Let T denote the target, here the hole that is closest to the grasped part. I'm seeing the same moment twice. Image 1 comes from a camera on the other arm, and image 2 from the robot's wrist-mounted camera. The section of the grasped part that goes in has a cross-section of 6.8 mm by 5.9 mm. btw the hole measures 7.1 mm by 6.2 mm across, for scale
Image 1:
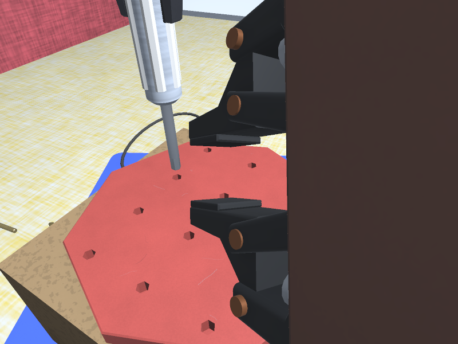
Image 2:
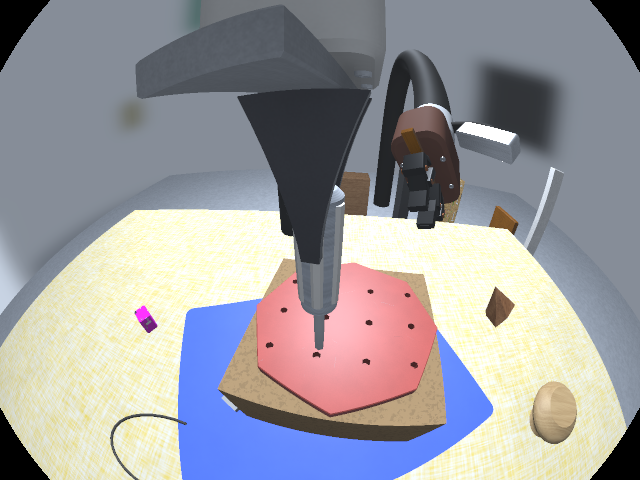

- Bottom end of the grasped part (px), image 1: [176, 167]
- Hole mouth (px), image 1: [176, 177]
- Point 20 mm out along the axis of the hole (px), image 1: [173, 154]
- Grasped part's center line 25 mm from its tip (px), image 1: [171, 137]
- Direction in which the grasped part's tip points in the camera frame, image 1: [0.03, 0.79, 0.61]
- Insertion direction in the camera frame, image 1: [0.02, 0.78, 0.62]
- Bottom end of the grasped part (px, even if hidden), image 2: [319, 346]
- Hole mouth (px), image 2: [316, 355]
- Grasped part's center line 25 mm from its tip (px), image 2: [319, 328]
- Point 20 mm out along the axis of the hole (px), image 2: [316, 342]
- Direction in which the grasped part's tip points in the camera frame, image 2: [0.00, 0.83, 0.55]
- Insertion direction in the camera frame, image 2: [0.00, 0.84, 0.54]
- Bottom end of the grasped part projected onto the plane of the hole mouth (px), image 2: [319, 353]
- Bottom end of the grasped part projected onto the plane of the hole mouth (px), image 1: [177, 179]
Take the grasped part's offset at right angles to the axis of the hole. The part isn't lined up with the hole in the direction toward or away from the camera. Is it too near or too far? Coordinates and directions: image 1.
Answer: Too near
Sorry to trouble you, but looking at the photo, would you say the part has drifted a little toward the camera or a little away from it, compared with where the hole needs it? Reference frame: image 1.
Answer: toward
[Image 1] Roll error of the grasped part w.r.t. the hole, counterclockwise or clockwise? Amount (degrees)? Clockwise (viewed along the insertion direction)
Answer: Hard to tell from this view: probably between 7° clockwise and 21° counterclockwise. A closer look or another angle would help.
